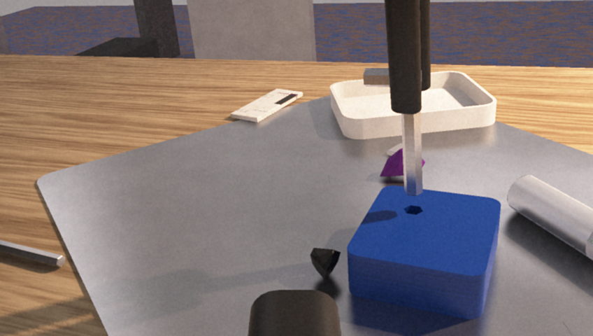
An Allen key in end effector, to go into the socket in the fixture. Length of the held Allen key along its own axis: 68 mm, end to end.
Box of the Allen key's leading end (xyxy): [405, 189, 421, 196]
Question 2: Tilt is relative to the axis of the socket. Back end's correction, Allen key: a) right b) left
a
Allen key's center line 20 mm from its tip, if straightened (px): (414, 158)
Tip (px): (413, 192)
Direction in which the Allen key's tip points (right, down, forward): [0.11, 0.90, 0.42]
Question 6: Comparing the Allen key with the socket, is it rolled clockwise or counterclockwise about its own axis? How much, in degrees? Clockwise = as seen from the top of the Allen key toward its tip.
0°
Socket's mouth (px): (413, 209)
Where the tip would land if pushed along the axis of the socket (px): (413, 210)
